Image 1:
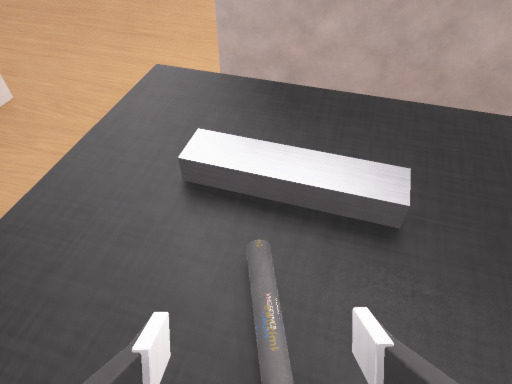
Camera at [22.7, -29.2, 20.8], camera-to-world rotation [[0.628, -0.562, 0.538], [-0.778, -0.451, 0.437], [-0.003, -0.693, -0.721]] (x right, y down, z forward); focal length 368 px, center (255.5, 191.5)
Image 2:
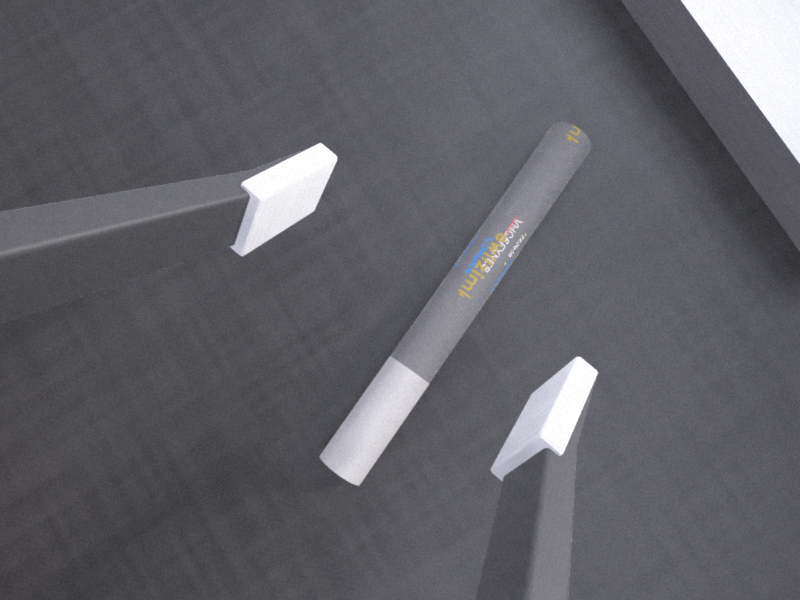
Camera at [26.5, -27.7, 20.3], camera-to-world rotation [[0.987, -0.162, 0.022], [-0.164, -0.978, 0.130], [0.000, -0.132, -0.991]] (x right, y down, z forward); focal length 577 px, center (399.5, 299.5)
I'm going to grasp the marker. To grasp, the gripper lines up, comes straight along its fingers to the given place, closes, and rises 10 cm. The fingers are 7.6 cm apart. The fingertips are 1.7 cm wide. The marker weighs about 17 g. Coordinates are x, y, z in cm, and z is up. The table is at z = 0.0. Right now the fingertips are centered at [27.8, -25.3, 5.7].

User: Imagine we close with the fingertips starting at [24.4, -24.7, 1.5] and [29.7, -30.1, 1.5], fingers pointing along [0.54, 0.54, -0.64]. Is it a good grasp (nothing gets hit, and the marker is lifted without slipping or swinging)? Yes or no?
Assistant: Yes
